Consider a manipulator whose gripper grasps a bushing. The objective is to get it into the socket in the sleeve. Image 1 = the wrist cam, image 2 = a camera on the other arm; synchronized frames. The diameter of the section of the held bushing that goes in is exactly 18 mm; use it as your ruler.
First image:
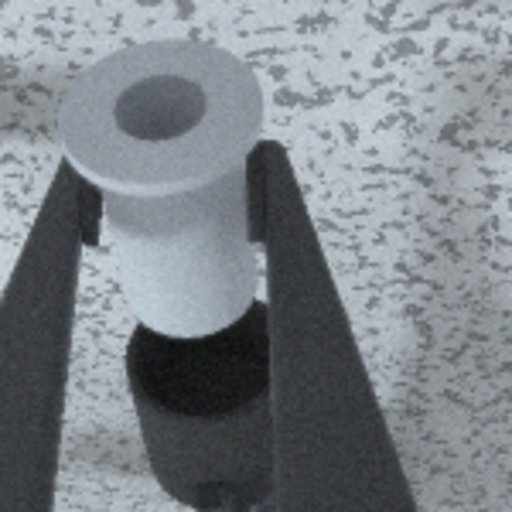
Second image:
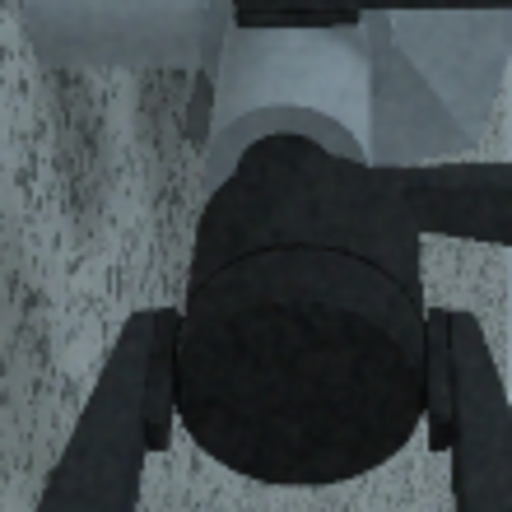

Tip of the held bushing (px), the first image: (191, 281)
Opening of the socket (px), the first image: (205, 351)
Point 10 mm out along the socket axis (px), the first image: (197, 307)
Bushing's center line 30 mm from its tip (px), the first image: (162, 123)
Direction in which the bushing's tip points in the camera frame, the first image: [0.11, 0.76, 0.64]
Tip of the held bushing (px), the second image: (286, 176)
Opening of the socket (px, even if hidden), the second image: (308, 245)
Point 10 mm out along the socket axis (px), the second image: (311, 192)
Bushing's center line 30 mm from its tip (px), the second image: (296, 47)
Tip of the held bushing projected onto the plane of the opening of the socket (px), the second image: (281, 240)
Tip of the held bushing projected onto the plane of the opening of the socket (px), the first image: (201, 335)
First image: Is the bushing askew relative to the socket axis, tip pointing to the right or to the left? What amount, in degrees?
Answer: 0°
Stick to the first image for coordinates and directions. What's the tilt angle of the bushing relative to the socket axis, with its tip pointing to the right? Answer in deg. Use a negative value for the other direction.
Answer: 0
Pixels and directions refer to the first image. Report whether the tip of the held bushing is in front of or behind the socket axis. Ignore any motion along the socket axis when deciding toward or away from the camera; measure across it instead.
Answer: Behind
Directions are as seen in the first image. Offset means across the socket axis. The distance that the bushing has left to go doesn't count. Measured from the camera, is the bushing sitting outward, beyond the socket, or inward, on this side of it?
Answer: Outward
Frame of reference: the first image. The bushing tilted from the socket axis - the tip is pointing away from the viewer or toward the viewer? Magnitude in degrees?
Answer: 0°
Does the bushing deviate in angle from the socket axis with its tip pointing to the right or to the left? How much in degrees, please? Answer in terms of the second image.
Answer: 0°
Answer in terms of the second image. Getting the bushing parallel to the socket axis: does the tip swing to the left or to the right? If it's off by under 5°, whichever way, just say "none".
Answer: none
